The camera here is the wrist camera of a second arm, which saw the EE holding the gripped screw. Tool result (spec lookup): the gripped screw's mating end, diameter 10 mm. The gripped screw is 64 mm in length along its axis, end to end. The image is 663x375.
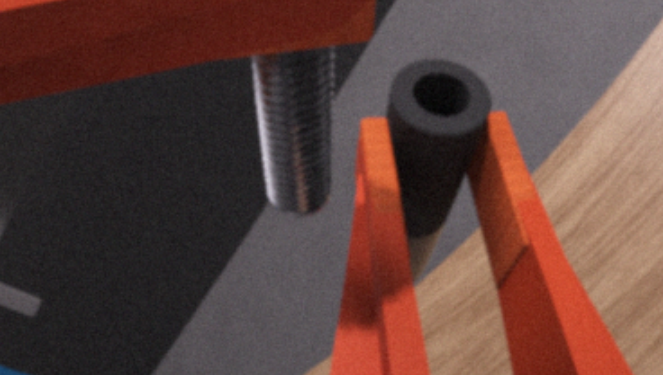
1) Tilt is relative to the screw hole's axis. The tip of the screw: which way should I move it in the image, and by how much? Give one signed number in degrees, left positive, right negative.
2°
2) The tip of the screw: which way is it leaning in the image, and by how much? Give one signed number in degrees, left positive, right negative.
-2°
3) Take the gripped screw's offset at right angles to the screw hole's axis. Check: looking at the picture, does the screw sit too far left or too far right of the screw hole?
Too far left
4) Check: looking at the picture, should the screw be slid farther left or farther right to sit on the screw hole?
Farther right
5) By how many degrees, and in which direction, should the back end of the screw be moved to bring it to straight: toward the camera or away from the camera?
4°, toward the camera
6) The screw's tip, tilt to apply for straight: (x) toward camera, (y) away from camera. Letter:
y
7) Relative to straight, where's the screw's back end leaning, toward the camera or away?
It's leaning away from the camera.
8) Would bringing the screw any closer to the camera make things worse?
Yes
